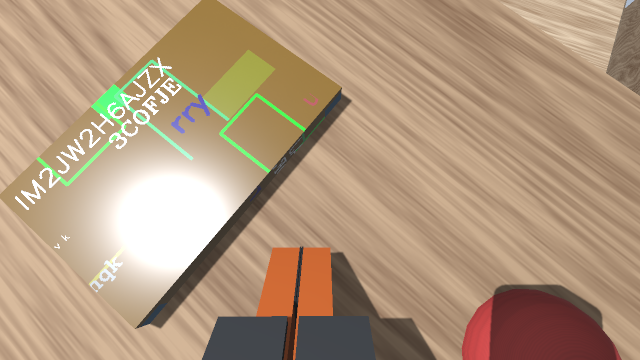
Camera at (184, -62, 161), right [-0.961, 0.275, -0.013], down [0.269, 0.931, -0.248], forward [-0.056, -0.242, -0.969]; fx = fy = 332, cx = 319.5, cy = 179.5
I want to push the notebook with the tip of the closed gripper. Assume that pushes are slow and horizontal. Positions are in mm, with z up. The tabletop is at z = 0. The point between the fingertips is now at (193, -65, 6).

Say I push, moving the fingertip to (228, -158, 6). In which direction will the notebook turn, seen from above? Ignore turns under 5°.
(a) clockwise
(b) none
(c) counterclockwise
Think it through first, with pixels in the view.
The push goes from (302, 263) to (188, 102).
In the view, it goes mostly up.
The center of mass is at (181, 144).
The push's line passes right of the center of mass.
Pushing up, right of the center of mass, turns it counterclockwise.
Answer: c
